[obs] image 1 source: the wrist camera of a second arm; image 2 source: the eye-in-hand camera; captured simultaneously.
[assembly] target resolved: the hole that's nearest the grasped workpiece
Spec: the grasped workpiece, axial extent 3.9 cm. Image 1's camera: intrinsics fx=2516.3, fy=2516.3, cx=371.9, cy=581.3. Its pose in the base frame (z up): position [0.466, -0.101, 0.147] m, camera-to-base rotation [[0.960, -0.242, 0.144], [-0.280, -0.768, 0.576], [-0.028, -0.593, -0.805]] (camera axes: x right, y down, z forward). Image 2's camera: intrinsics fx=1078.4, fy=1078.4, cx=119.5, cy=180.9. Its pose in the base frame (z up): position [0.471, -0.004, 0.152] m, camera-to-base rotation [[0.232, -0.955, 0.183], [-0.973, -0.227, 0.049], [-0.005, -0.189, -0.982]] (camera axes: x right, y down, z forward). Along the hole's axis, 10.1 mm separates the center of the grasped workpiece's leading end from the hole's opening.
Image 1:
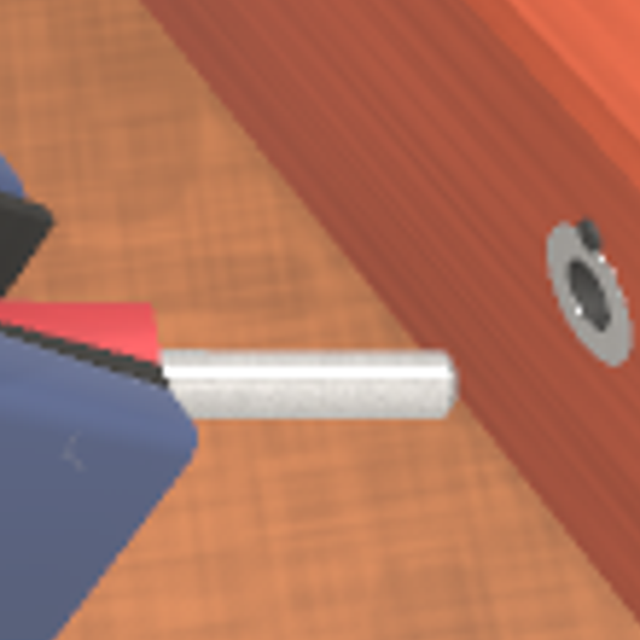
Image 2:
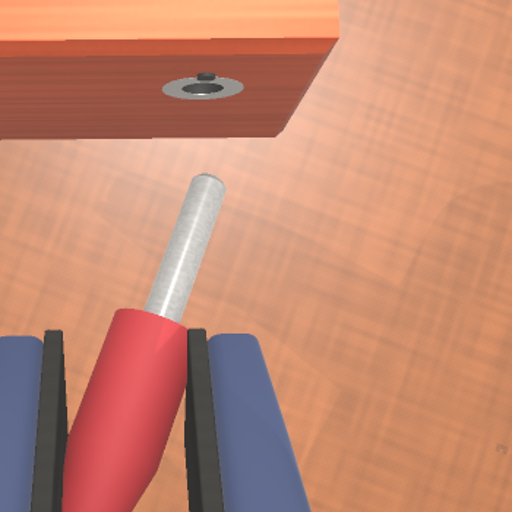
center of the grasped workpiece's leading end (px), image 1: x=450, y=385
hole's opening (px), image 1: x=588, y=294
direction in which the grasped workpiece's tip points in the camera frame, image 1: [0.97, -0.02, 0.24]
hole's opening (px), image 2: x=202, y=88
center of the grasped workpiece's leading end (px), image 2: x=210, y=179
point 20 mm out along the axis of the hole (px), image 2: x=207, y=267
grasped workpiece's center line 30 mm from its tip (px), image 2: x=118, y=437
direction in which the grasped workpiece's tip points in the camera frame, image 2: [0.34, -0.86, 0.38]
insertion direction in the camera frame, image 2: [-0.01, -0.98, 0.19]
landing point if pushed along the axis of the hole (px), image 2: x=208, y=91
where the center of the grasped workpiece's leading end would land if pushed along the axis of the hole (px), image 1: x=594, y=318
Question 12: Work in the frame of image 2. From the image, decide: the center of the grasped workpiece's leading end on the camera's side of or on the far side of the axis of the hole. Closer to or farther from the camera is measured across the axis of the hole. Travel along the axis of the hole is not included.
far side
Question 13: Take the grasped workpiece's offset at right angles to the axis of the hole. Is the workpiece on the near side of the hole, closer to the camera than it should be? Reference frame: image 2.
No
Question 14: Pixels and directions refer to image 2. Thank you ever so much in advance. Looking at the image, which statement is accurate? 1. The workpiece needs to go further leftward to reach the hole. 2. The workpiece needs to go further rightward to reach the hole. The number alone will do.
1
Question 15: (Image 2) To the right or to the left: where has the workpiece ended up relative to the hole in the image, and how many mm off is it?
To the right, 0.6 mm
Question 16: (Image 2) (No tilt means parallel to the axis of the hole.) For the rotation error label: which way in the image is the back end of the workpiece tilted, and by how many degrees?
Left, 19.3°
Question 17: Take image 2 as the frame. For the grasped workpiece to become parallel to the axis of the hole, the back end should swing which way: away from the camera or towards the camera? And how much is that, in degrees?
away, 14.6 degrees
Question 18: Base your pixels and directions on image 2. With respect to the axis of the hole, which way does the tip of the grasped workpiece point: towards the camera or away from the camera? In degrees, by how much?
away, 14.6 degrees
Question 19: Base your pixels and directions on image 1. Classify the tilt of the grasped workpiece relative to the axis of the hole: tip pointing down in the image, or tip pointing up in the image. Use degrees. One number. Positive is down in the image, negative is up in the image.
+23.9
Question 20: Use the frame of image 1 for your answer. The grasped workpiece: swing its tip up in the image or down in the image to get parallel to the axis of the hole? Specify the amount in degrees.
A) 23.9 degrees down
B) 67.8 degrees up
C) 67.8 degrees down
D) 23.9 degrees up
D
